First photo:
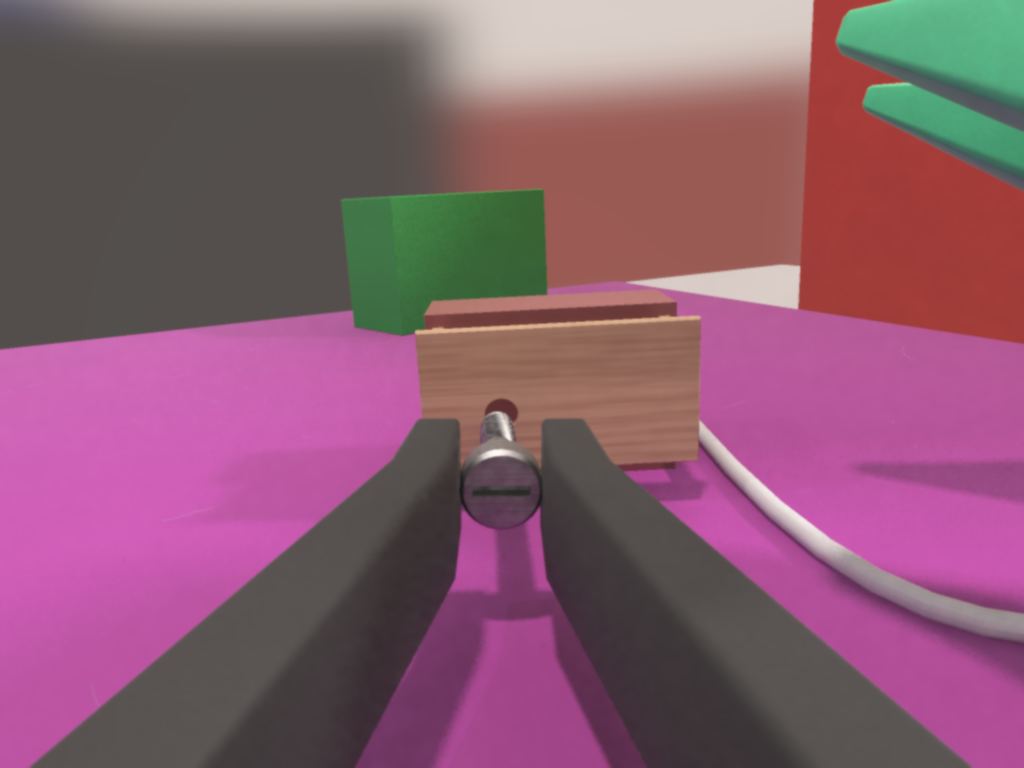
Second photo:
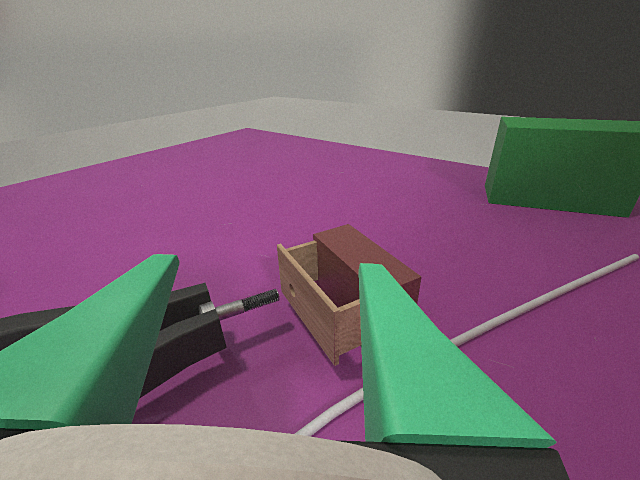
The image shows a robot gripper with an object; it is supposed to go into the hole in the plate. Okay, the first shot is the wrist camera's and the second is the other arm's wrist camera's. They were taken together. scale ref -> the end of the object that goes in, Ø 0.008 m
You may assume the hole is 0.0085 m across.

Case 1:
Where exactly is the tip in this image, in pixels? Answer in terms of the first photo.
(497, 427)
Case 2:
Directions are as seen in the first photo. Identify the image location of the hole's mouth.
(501, 414)
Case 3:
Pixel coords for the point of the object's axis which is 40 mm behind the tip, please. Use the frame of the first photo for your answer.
(501, 484)
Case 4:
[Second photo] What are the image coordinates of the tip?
(277, 294)
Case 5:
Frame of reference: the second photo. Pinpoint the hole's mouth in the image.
(292, 290)
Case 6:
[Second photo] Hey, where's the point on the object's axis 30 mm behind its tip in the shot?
(226, 310)
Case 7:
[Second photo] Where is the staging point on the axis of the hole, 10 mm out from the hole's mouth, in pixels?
(276, 295)
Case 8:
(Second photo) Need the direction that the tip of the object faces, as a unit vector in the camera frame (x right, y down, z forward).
[0.87, -0.23, 0.44]
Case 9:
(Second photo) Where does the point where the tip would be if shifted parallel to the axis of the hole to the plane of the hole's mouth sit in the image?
(291, 289)
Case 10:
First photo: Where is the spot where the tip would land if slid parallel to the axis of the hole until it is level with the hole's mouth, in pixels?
(497, 415)
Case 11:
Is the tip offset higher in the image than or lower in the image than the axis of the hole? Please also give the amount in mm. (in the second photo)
higher, 0.6 mm
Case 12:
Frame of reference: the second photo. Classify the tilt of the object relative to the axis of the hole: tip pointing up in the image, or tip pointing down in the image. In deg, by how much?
down, 1°
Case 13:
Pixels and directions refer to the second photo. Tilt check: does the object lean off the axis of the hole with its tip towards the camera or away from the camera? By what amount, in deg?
away, 2°
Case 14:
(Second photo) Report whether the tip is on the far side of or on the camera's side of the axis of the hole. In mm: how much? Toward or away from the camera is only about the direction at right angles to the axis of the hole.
far side, 1.0 mm
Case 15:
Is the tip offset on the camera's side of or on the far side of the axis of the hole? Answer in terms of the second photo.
far side
